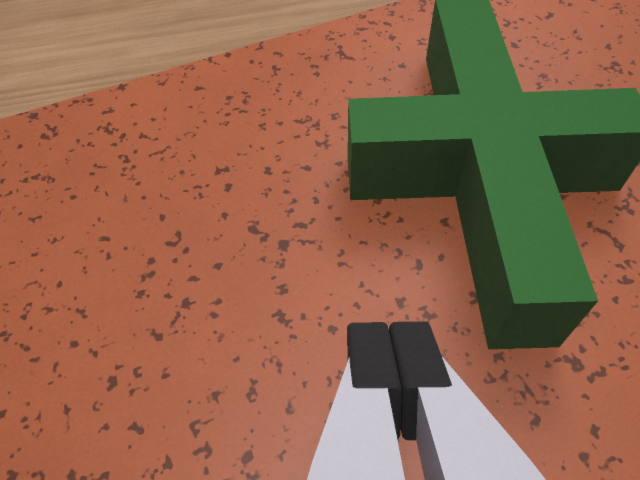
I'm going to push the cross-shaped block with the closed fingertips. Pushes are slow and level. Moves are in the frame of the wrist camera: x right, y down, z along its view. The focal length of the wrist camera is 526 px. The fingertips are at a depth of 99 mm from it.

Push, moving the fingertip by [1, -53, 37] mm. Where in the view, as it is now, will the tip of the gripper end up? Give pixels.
[373, 112]

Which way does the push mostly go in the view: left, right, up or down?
up

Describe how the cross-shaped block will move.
It slides, and turns clockwise by about 25° (seen from above).

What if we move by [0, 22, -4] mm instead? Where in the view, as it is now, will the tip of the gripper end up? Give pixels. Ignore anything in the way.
[388, 471]

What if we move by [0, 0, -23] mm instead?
[407, 376]
